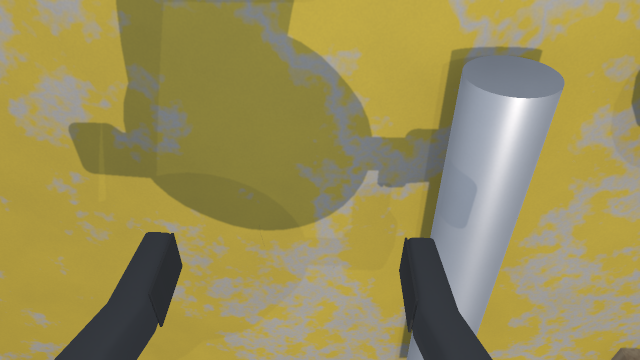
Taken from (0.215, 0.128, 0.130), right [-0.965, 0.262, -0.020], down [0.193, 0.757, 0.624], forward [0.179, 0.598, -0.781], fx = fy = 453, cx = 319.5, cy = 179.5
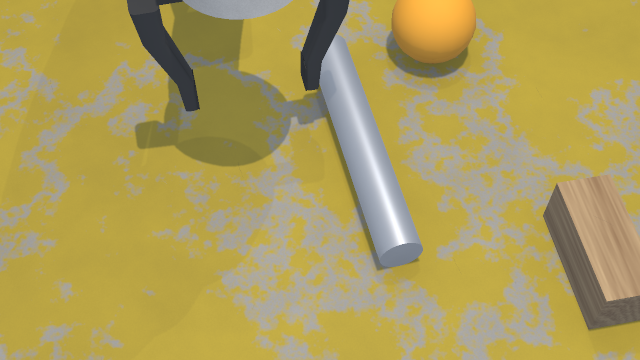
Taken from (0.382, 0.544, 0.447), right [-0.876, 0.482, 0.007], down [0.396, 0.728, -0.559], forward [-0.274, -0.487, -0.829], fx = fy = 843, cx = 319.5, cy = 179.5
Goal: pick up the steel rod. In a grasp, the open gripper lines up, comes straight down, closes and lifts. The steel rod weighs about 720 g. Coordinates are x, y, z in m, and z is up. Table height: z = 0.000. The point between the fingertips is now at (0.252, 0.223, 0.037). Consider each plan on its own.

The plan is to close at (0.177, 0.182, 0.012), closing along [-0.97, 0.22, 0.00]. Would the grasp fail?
Yes.

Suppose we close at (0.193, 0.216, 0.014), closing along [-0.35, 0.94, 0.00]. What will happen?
A finger hits the steel rod on the way in.

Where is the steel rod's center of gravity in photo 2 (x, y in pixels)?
(361, 142)

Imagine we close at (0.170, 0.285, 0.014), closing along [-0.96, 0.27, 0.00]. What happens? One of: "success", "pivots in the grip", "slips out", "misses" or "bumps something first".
bumps something first

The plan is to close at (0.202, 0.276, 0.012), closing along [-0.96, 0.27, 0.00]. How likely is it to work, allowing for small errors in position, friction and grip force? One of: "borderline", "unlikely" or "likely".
likely

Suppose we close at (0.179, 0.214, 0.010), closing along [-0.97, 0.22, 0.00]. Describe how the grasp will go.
A finger hits the ball on the way in.
